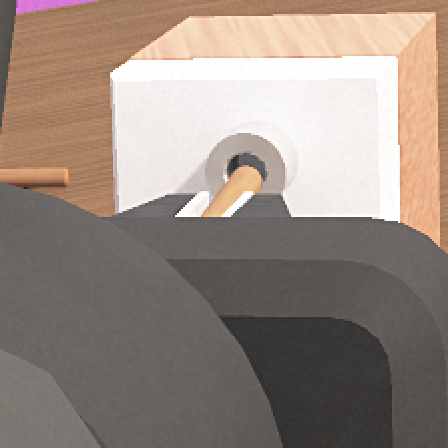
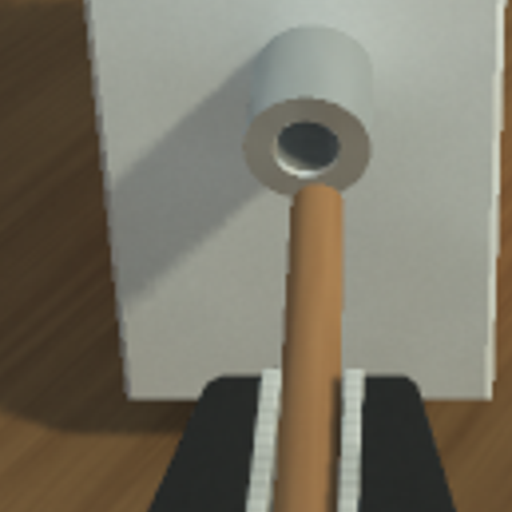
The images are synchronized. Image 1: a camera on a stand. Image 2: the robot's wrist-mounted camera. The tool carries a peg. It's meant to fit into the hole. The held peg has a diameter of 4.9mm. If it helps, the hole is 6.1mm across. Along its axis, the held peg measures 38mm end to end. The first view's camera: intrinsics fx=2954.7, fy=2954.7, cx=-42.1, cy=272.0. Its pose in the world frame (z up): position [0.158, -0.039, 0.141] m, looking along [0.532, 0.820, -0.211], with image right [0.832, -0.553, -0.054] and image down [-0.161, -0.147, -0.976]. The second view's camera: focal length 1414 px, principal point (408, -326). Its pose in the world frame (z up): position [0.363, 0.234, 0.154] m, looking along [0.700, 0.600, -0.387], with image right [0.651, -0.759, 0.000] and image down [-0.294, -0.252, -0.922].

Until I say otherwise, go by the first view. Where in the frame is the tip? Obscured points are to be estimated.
(246, 181)
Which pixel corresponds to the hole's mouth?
(245, 173)
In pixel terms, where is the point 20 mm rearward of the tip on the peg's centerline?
(226, 209)
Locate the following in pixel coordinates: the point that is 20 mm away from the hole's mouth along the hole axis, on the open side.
(221, 198)
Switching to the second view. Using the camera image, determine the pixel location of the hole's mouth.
(307, 149)
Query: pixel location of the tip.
(317, 199)
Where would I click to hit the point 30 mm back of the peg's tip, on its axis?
(306, 499)
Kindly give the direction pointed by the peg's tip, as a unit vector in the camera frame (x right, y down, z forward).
[-0.03, -0.40, 0.91]
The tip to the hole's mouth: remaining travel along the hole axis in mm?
6.8 mm
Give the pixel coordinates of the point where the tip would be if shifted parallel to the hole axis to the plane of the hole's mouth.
(321, 148)
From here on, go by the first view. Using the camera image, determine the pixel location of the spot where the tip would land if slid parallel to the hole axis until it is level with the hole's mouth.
(254, 173)
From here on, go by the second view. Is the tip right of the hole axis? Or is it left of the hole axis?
Right
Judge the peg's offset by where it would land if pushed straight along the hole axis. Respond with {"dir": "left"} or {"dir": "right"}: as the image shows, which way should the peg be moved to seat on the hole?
{"dir": "left"}
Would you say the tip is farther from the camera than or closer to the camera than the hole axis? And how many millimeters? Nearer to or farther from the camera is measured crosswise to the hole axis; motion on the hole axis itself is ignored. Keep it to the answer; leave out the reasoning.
Closer, 0.2 mm
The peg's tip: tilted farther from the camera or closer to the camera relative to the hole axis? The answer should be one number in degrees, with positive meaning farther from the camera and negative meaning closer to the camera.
-1
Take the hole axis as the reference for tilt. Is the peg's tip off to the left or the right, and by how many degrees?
The left, 2°
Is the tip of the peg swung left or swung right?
It's swung left.
